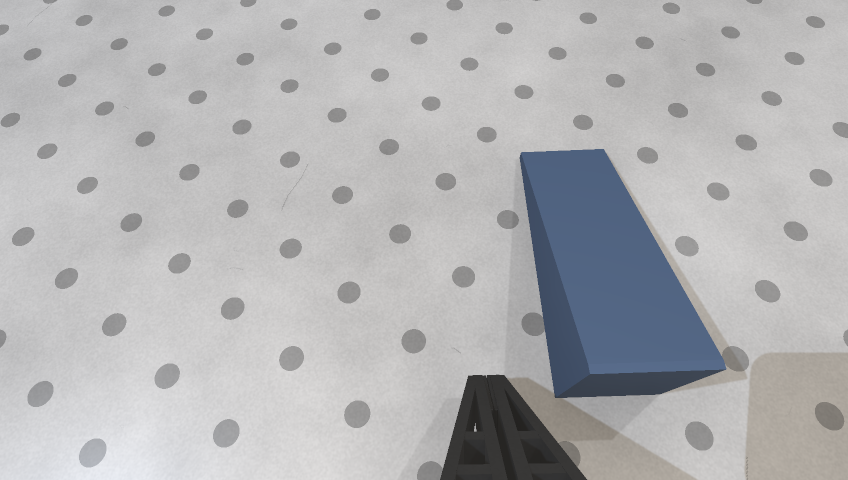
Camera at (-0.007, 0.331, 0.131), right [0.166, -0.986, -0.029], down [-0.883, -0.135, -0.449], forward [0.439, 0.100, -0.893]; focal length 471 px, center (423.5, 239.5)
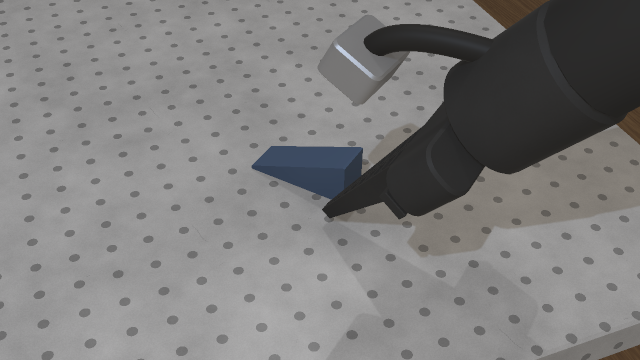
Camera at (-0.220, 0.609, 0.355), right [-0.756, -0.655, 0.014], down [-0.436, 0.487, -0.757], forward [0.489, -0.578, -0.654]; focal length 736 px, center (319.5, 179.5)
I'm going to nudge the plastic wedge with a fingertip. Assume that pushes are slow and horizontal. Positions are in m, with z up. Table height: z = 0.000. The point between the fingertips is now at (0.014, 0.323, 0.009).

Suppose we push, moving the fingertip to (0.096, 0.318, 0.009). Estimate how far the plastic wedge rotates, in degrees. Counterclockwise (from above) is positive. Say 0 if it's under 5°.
0

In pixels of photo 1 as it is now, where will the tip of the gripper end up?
(526, 134)

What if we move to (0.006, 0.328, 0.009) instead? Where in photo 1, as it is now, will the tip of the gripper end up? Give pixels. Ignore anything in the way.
(460, 420)
